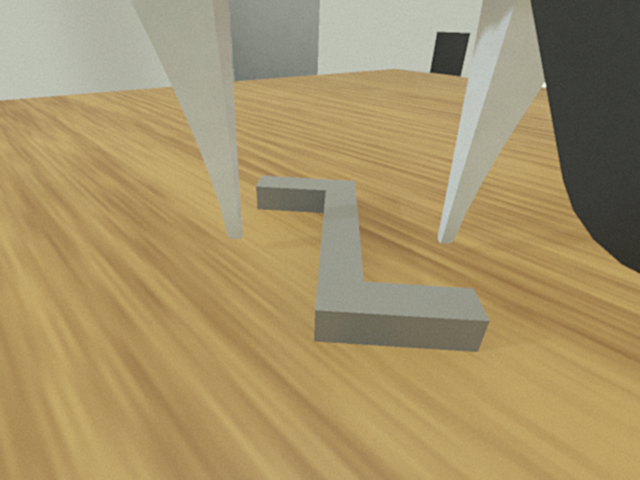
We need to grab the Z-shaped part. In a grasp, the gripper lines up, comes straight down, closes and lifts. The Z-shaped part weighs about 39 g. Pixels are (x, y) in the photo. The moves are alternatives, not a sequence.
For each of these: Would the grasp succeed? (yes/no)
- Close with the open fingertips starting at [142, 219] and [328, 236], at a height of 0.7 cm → no
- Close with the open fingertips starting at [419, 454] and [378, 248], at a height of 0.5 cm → yes
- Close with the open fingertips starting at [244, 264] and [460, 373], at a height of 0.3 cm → no
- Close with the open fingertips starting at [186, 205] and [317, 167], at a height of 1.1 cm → no
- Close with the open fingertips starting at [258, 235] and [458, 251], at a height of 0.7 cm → yes
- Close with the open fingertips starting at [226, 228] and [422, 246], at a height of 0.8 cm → yes
